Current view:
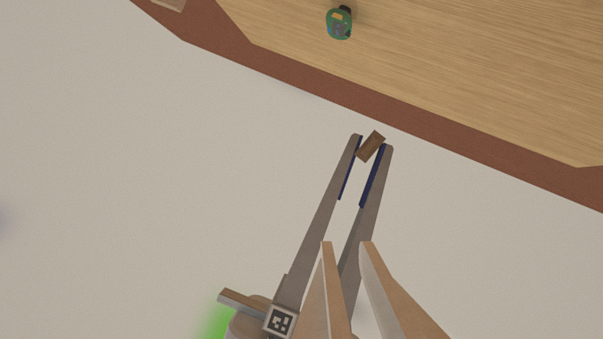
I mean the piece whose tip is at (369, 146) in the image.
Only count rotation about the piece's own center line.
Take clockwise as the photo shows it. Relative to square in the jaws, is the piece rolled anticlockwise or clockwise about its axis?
Clockwise
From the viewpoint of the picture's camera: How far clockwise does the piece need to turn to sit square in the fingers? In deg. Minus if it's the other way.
-19
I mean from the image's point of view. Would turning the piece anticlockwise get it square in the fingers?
Yes
